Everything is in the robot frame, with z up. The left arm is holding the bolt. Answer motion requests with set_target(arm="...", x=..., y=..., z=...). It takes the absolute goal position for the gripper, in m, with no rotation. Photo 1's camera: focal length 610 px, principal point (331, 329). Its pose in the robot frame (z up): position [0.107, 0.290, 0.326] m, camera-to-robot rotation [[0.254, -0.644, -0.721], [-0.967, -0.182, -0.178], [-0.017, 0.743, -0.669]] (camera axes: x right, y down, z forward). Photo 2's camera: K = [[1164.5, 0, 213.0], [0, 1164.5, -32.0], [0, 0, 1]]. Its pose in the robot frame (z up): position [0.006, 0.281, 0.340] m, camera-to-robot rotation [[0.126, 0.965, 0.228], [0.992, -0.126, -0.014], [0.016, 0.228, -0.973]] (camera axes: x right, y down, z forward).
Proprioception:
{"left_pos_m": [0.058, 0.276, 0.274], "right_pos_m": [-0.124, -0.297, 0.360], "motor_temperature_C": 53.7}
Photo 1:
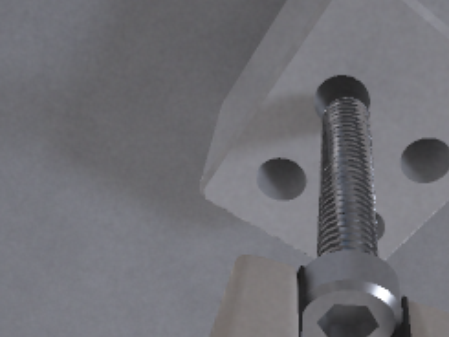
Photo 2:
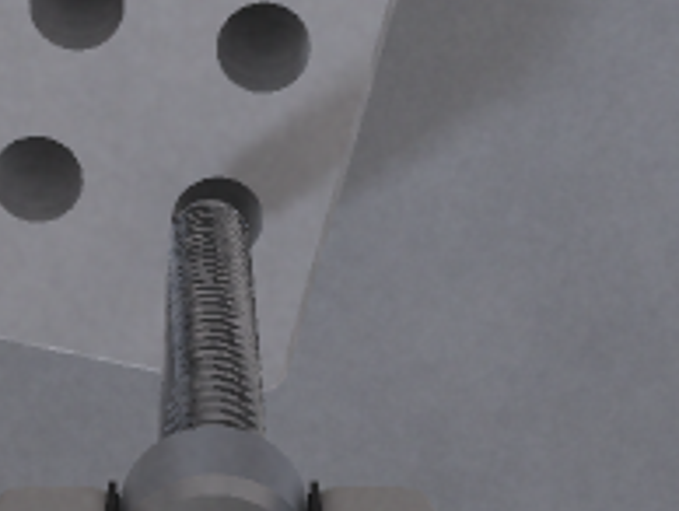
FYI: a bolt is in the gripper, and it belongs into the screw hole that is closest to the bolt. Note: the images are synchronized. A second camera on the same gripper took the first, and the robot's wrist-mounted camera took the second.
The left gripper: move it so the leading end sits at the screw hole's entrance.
set_target(arm="left", x=0.058, y=0.277, z=0.270)
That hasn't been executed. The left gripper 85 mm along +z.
set_target(arm="left", x=0.058, y=0.276, z=0.359)
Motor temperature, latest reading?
53.7 C
